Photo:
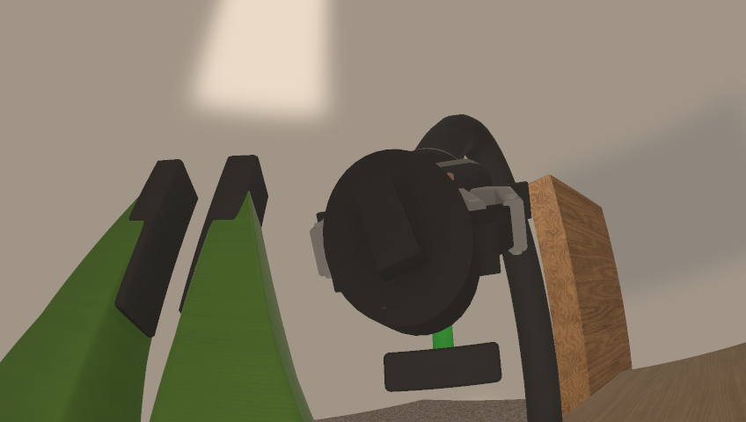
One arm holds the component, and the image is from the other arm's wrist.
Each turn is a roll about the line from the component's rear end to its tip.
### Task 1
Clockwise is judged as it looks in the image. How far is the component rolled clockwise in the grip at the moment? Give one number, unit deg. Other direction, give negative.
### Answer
-15
